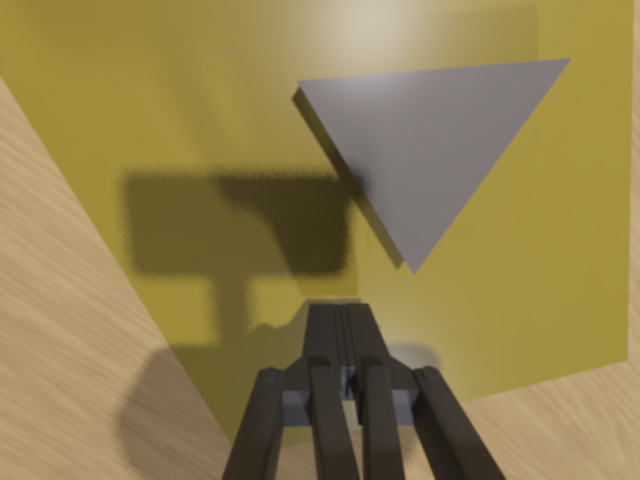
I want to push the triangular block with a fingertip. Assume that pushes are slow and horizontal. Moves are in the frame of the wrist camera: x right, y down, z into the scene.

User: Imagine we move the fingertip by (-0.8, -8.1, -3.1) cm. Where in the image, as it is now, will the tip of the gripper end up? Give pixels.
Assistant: (317, 80)

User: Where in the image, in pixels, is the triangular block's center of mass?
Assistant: (418, 147)

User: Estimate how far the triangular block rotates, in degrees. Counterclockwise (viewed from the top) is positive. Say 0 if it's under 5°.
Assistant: -21

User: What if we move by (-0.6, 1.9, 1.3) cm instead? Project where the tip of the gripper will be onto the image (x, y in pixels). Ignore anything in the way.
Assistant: (322, 351)
